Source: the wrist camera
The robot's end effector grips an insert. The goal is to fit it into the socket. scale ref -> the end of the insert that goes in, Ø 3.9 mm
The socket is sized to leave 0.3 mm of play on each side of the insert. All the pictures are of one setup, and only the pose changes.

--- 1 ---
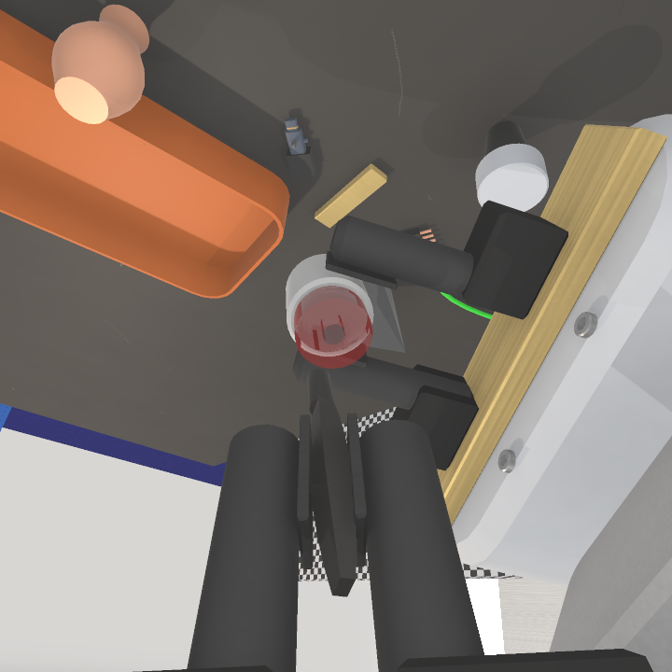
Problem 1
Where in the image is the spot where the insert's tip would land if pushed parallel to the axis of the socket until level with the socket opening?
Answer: [313, 338]

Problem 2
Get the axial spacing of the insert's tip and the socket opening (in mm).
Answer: 14.5

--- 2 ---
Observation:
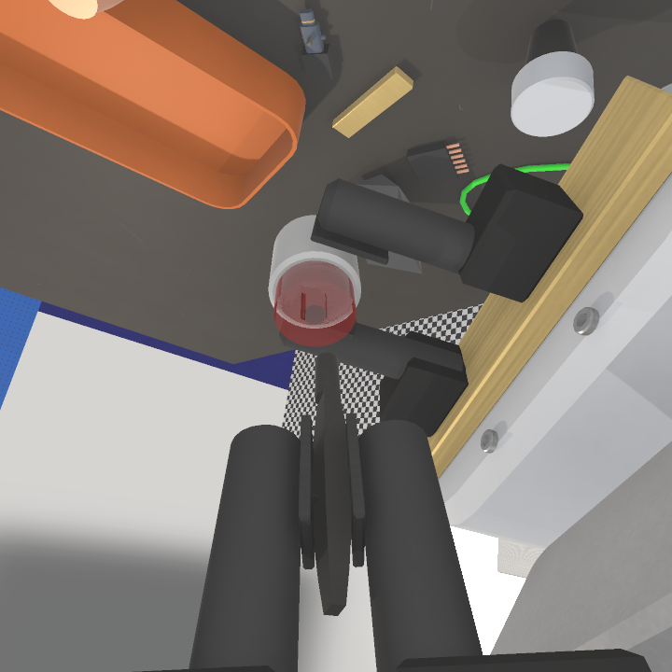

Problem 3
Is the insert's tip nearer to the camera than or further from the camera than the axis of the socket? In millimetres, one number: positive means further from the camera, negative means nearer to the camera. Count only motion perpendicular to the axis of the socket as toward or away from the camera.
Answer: 0.0

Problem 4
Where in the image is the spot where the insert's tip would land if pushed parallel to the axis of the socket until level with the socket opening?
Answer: [325, 315]

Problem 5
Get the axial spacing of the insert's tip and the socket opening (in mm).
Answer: 12.6

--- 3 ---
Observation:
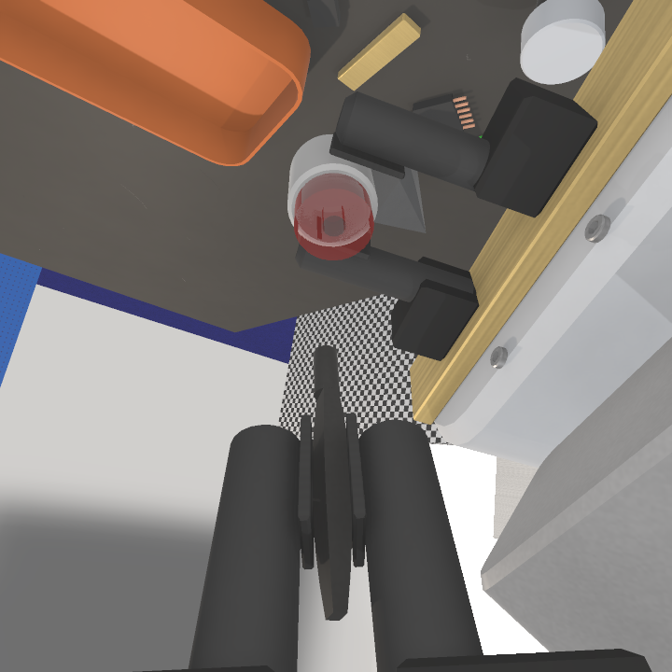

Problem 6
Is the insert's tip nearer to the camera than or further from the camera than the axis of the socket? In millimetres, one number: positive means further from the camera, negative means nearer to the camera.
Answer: 8.5

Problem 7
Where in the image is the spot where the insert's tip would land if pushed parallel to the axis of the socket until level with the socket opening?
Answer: [322, 264]

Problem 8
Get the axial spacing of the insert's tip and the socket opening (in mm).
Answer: 25.8

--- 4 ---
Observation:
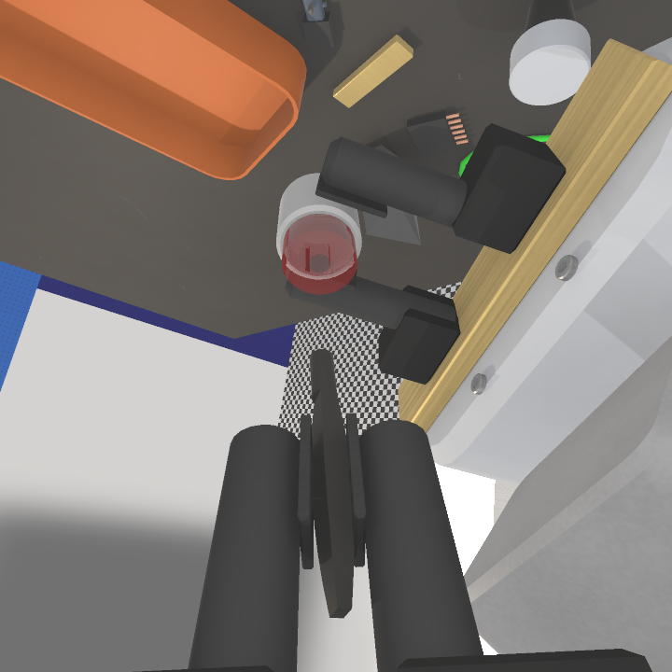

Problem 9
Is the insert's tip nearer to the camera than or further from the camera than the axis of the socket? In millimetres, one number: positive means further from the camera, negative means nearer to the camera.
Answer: 1.3

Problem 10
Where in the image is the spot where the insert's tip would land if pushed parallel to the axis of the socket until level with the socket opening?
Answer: [319, 269]

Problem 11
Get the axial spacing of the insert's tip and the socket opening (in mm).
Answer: 25.8

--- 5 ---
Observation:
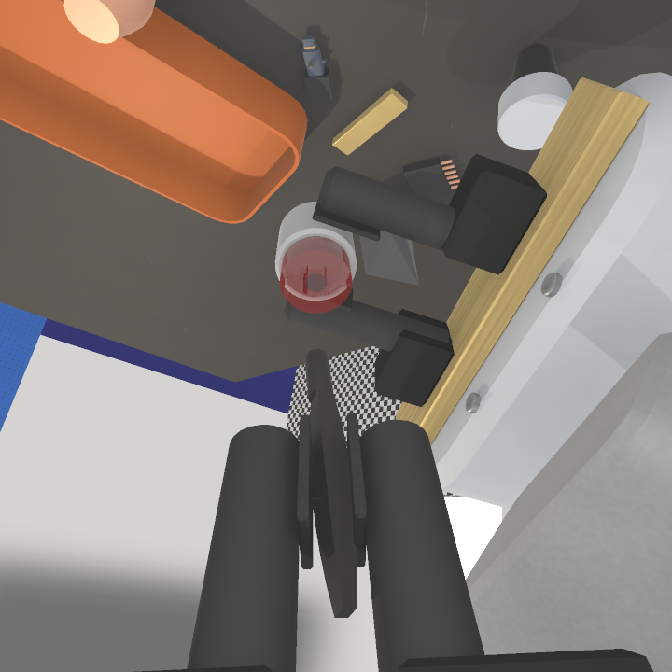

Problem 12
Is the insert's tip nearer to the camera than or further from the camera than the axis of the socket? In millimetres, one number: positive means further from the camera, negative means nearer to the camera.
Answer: -1.8

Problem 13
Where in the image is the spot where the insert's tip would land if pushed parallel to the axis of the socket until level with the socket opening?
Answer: [315, 275]

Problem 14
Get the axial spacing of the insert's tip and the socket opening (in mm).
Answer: 27.3
